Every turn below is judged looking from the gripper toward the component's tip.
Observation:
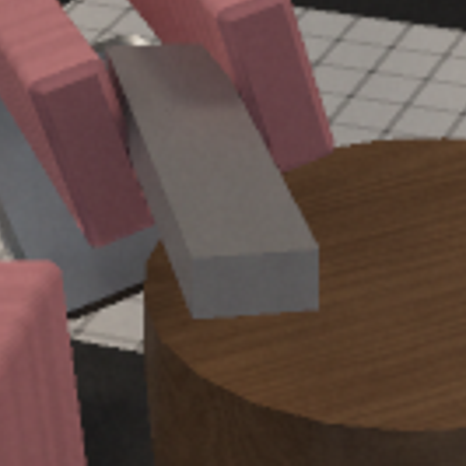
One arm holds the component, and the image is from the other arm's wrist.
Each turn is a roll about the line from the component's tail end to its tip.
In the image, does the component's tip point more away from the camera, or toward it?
Toward

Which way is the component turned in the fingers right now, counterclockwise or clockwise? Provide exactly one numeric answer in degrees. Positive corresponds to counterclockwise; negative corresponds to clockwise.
18
